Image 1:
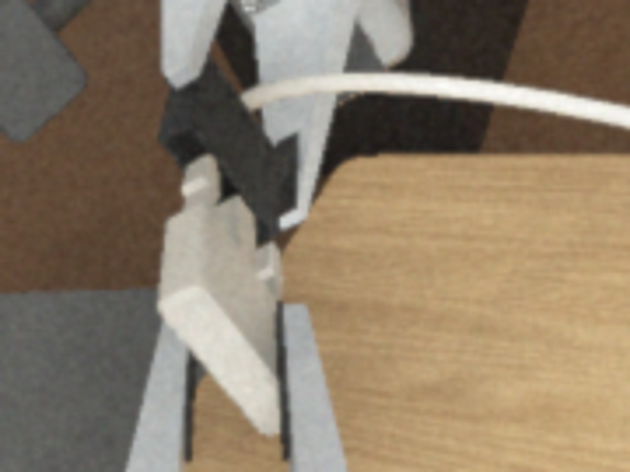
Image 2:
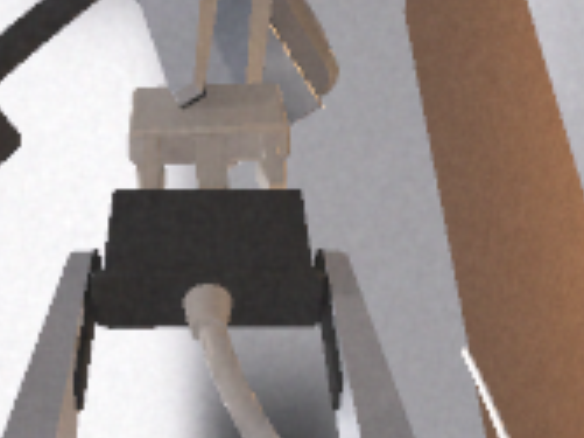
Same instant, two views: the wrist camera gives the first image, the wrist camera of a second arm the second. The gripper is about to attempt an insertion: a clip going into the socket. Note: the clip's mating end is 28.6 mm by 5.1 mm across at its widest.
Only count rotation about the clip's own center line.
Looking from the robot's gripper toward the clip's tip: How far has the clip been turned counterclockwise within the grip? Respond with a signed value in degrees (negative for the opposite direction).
31
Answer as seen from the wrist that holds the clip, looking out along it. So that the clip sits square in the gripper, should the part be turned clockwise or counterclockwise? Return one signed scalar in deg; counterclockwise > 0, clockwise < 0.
-31
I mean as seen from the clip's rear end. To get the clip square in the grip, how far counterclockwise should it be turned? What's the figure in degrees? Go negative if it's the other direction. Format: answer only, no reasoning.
-31
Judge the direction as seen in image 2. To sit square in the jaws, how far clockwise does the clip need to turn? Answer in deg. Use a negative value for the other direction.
-31
